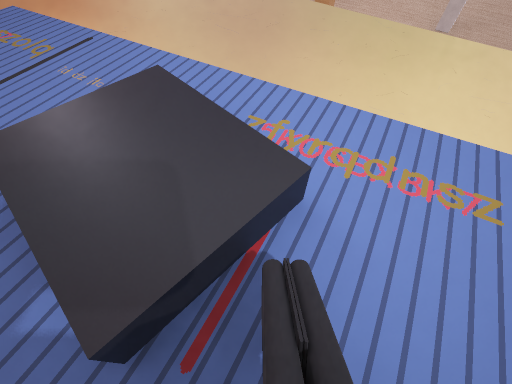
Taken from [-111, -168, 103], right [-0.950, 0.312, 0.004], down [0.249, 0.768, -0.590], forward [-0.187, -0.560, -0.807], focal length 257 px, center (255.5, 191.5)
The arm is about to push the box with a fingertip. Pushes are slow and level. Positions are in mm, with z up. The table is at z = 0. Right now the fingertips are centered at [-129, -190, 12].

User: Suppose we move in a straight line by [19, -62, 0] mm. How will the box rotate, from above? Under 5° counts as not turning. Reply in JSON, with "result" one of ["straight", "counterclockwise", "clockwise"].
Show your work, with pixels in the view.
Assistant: The push goes from [284, 286] to [196, 170].
In the view, it goes mostly up.
The center of mass is at [145, 171].
The push's line passes right of the center of mass.
Pushing up, right of the center of mass, turns it counterclockwise.
Answer: {"result": "counterclockwise"}

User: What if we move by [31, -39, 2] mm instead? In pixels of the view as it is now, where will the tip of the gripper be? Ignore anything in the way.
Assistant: [177, 214]
